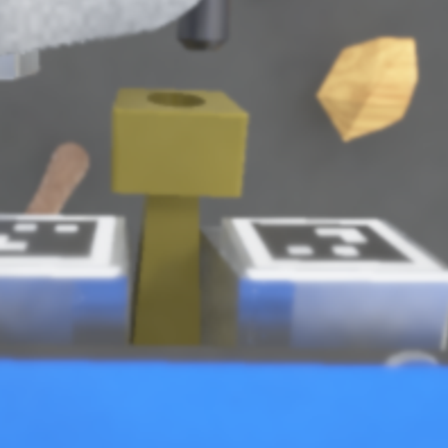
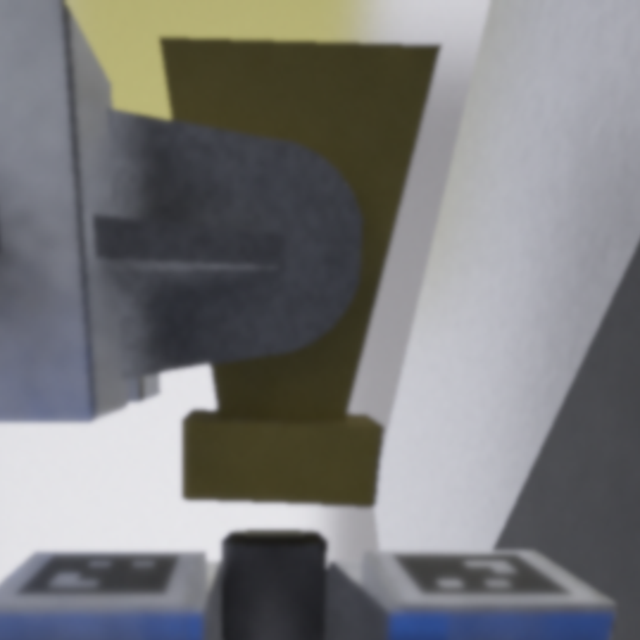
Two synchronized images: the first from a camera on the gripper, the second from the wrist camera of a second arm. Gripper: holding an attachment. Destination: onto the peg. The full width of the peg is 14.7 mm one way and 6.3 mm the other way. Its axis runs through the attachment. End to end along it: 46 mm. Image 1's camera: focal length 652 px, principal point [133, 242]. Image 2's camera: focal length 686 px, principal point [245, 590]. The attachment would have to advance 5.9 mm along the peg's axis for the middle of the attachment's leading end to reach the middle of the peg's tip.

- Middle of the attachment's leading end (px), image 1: [175, 99]
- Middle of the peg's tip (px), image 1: [201, 50]
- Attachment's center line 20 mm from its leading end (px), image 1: [166, 249]
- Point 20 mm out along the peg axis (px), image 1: [195, 208]
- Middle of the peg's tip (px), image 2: [274, 531]
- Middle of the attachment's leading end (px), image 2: [277, 491]
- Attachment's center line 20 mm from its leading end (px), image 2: [285, 324]
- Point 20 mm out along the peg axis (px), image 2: [276, 375]
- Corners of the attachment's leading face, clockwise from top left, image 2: [191, 477], [360, 483], [377, 508], [179, 501]
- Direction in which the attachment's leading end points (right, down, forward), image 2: [-0.03, 0.94, 0.35]
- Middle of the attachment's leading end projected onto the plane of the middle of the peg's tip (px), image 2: [276, 536]
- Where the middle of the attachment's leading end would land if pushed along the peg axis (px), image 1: [176, 49]
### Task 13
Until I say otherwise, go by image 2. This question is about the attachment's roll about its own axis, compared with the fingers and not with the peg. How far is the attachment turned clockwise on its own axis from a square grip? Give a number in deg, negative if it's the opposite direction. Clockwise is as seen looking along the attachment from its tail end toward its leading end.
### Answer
0
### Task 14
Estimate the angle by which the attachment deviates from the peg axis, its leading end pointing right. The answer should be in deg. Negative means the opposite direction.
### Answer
-2
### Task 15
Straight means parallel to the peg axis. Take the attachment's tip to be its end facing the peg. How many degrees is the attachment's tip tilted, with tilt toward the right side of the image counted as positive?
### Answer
-2°
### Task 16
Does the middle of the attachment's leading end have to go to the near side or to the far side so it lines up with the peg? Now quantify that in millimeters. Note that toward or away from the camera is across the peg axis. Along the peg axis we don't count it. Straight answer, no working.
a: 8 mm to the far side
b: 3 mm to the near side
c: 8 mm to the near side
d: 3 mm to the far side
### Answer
d
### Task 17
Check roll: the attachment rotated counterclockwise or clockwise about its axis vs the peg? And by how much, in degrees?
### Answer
1 deg clockwise
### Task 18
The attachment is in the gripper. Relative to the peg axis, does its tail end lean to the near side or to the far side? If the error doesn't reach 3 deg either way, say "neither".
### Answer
neither
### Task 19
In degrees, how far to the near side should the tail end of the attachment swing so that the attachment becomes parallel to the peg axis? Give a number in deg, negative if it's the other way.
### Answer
-1
